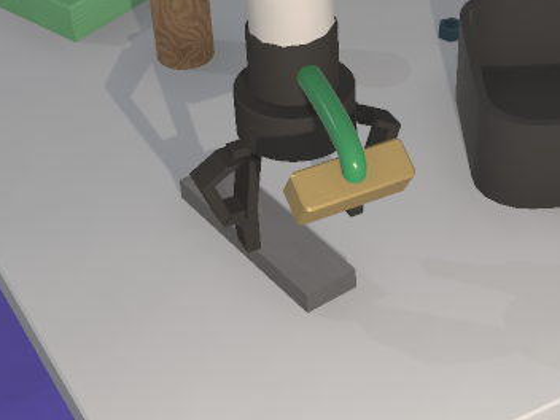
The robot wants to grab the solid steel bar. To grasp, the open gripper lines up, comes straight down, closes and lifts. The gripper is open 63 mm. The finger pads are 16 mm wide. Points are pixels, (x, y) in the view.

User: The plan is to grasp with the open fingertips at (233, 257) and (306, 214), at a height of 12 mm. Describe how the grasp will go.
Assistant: It's held firmly, and lifts cleanly.
